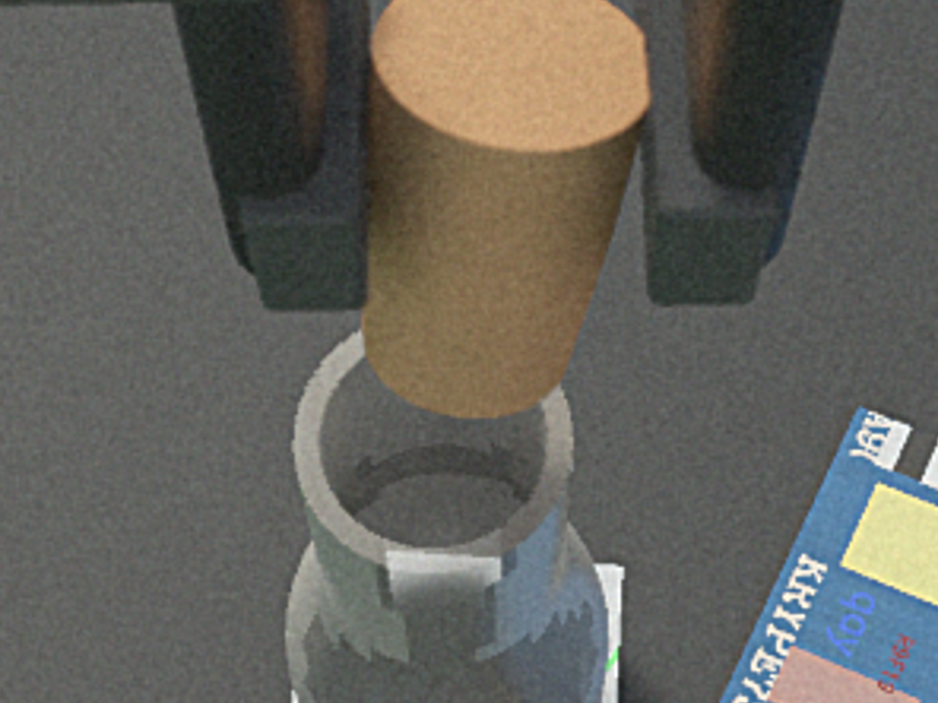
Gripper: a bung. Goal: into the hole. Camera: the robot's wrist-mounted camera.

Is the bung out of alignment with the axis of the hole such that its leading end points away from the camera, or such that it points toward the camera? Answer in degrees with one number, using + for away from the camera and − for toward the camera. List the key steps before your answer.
Leading end at (465, 341)
20 mm back along its center line: (500, 137)
If it were straight, that would be at (461, 226)
The difference has a component of 96.9 px away from the camera
At about 13.27 px/mm, that's 96.9 / 13.27 = 7.3 mm
Its back end leans asin(7.3 / 20) = 21° that way, so its leading end points toward the camera
So: -21

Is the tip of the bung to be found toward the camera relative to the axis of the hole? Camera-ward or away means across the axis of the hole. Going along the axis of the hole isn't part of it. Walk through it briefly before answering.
Leading end at (465, 341), hole at (433, 438)
Gap along the axis ≈ 14.9 mm
Pushed straight in, it lands at (468, 413)
Its miss has a component of 23.9 px away from the camera
Scale that way ≈ 11.76 px/mm
Offset = 23.9 / 11.76 = 2.0 mm
So: no

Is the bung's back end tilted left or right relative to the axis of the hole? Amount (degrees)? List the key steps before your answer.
Leading end at (465, 341)
20 mm back along its center line: (500, 137)
If it were straight, that would be at (461, 226)
The difference has a component of 44.8 px right
At about 14.8 px/mm, that's 44.8 / 14.8 = 3.0 mm
Its back end leans asin(3.0 / 20) = 9° that way, so its leading end points left
So: right, 9 degrees

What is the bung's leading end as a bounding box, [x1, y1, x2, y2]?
[362, 269, 568, 418]

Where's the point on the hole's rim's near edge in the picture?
(438, 548)

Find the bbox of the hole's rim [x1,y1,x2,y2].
[318, 333, 547, 548]

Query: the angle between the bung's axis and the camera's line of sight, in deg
45 degrees
